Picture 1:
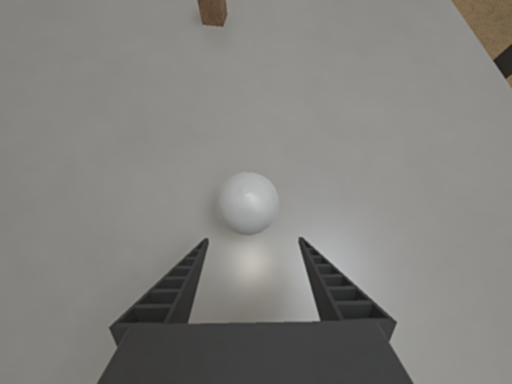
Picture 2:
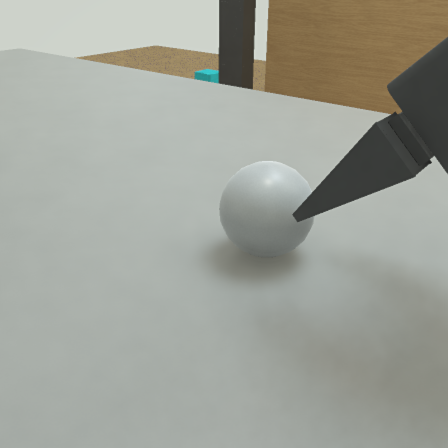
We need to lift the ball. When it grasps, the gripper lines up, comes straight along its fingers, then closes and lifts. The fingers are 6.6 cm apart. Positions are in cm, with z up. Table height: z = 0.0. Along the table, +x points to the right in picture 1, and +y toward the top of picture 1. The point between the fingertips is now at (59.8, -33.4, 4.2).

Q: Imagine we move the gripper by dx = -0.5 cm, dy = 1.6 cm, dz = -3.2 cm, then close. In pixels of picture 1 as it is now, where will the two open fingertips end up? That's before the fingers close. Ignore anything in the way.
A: (212, 229) and (284, 228)

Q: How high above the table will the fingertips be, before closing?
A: 1.0 cm

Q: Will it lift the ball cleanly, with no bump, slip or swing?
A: No.

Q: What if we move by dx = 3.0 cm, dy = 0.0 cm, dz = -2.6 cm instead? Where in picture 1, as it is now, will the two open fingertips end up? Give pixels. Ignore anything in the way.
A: (249, 245) and (326, 244)

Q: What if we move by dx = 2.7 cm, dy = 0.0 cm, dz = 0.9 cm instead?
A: (245, 238) and (340, 237)

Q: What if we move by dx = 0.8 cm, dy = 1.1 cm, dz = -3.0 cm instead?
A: (225, 233) and (299, 232)

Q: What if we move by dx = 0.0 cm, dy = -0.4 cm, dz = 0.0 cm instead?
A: (208, 245) and (298, 244)

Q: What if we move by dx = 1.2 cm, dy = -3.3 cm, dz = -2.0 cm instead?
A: (225, 288) and (311, 287)
